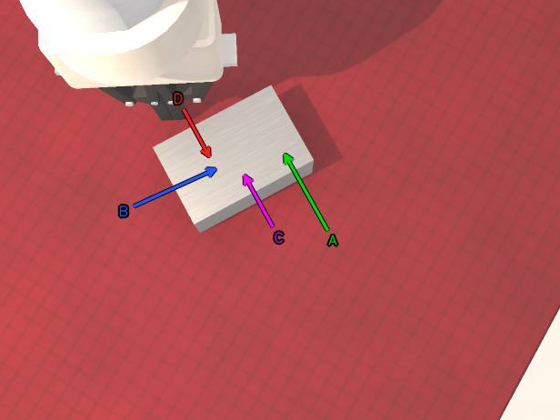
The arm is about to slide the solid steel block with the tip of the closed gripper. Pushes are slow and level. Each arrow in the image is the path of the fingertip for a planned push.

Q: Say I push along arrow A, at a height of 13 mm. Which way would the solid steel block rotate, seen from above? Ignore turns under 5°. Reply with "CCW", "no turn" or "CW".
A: CCW
